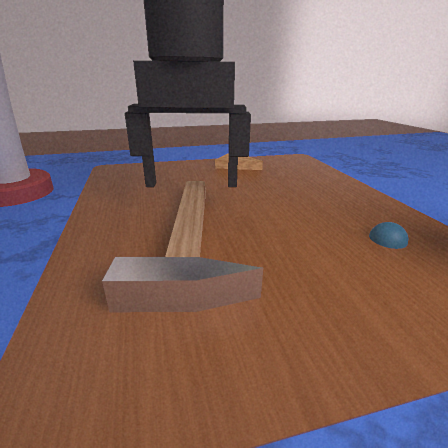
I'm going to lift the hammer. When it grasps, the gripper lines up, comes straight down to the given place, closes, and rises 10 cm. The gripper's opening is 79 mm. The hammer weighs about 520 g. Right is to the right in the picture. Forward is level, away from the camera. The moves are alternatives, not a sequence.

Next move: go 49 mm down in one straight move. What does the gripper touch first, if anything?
The table

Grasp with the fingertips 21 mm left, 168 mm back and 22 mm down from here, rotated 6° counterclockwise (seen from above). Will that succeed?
No.

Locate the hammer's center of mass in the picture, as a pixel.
(175, 274)
